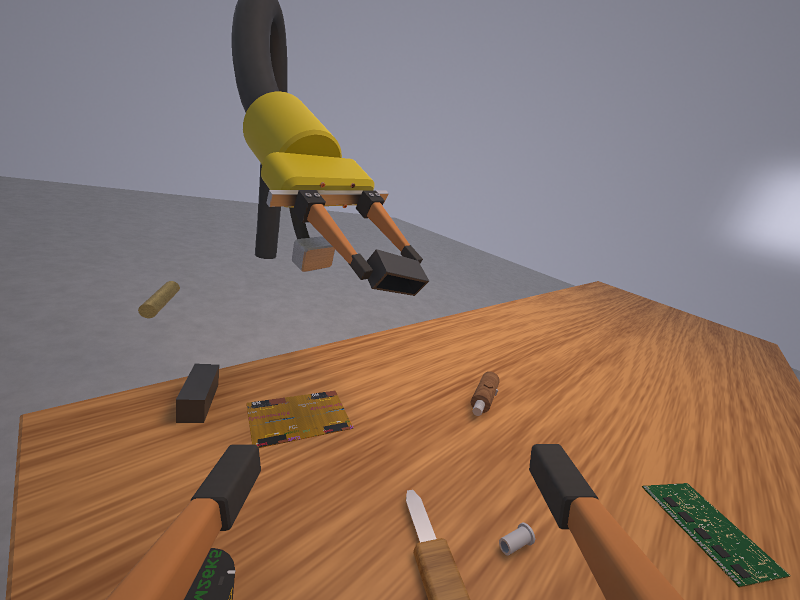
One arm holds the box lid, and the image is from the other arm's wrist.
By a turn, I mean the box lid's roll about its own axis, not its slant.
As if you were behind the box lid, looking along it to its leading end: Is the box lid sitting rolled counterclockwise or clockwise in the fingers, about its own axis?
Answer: Counterclockwise
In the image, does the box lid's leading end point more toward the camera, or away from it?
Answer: Toward
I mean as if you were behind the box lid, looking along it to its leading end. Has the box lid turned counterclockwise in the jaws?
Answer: Yes
